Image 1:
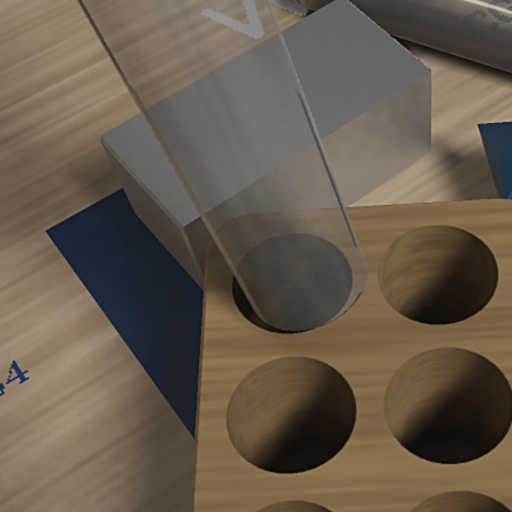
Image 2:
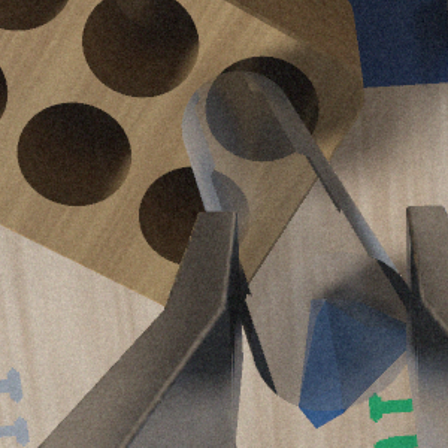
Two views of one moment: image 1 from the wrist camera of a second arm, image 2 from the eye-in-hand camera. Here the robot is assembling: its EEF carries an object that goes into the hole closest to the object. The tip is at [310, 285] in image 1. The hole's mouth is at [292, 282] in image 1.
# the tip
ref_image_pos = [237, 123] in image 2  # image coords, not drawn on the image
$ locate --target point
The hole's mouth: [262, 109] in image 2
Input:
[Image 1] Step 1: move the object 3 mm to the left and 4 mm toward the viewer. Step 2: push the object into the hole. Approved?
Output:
Not yet. That move goes the wrong way. Swing the object's tail end 9 degrees to the right and 8 degrees toward the viewer, pivoting on its tip. Shift the object 3 mm to the left and 4 mm away from the viewer. Then guide it straight in.
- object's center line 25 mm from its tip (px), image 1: [262, 183]
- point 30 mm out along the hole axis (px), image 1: [264, 171]
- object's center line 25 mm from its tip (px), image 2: [256, 164]
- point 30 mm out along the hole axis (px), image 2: [258, 173]
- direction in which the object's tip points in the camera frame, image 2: [-0.24, -0.20, 0.95]
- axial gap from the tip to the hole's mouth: 3 mm
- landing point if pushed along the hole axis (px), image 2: [238, 116]
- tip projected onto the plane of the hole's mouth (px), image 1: [312, 296]
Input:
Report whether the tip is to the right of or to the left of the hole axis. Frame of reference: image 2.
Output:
left
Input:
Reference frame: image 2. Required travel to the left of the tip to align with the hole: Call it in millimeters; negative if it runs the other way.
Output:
-5
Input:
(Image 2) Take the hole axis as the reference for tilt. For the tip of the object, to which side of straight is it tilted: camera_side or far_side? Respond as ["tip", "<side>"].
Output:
["tip", "far_side"]
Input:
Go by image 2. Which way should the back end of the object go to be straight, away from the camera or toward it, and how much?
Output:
Away from the camera, 6 degrees.
